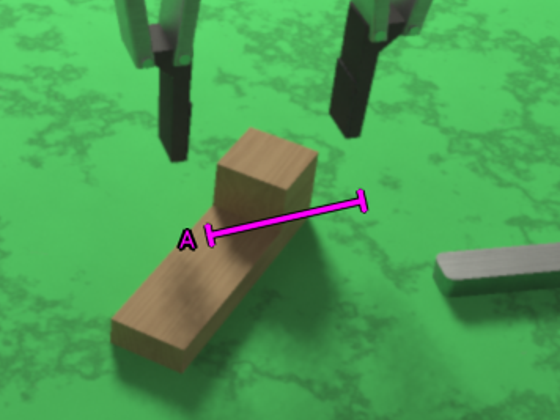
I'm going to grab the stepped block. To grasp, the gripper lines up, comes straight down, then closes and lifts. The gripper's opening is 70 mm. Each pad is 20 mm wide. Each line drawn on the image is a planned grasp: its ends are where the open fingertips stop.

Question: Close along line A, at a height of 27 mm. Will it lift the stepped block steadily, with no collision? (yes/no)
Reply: no
